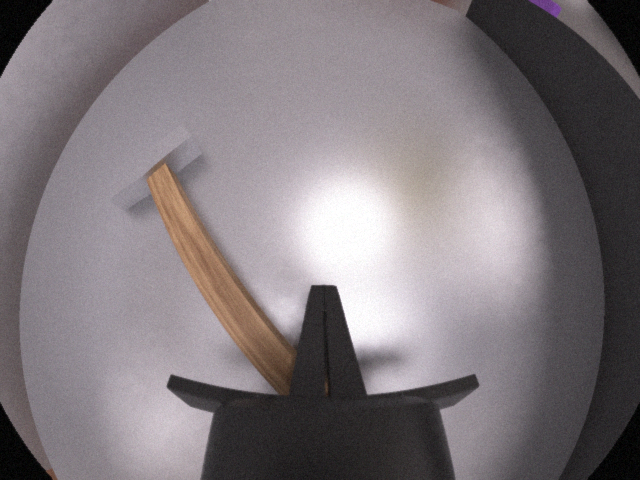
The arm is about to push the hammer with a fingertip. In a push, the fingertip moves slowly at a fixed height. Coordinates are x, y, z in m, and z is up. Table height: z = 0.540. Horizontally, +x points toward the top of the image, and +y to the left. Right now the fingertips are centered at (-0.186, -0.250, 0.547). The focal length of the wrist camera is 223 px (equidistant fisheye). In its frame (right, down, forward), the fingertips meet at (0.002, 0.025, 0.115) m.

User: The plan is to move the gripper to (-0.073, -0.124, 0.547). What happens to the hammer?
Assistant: It slides, and turns counterclockwise by about 45° (seen from above).

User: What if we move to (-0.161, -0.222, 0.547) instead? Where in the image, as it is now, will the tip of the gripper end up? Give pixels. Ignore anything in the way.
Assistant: (272, 240)

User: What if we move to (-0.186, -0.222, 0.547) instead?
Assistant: (271, 286)

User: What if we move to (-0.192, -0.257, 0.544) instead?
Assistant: (336, 299)

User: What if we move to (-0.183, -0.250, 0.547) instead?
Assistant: (323, 281)
